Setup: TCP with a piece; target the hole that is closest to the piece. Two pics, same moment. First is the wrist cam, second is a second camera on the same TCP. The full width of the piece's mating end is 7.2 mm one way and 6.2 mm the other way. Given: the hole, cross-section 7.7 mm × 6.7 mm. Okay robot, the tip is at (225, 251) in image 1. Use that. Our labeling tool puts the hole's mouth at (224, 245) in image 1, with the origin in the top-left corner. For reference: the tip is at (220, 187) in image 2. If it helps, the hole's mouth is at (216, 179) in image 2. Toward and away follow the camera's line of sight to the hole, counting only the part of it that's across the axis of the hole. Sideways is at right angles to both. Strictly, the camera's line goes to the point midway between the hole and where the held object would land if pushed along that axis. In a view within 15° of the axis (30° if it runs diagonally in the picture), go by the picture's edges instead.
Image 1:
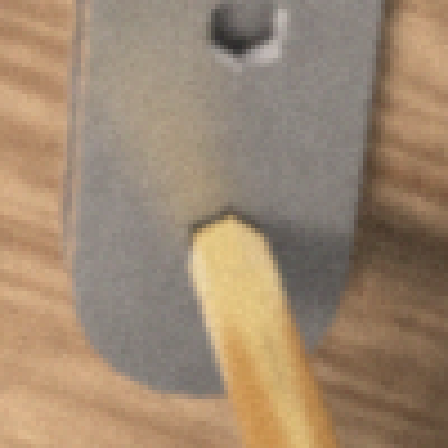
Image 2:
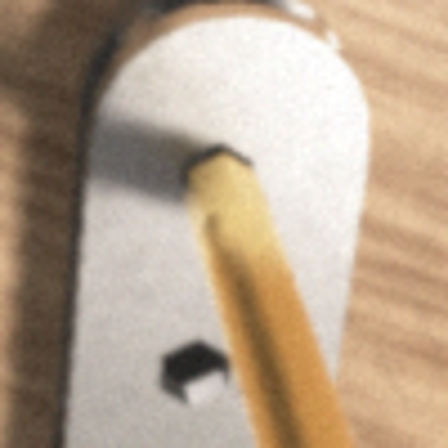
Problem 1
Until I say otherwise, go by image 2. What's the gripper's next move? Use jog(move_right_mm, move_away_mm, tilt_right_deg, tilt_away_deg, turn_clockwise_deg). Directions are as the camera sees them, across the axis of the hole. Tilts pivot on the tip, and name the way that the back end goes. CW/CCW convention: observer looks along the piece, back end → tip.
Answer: jog(-0.1, -0.2, 0, 0, 0)
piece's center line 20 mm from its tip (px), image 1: (263, 359)
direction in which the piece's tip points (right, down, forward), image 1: [0.03, -0.57, 0.82]
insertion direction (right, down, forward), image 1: [0.03, -0.57, 0.82]
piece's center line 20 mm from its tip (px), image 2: (256, 297)
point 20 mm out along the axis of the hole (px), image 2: (252, 288)
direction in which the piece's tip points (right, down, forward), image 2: [0.03, -0.57, 0.82]
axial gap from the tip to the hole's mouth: 1.4 mm
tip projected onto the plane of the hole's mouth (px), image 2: (217, 180)
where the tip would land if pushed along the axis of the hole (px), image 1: (223, 244)

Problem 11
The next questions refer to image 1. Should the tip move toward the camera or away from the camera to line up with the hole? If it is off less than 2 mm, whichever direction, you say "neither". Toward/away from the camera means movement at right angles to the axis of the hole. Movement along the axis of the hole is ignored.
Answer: neither
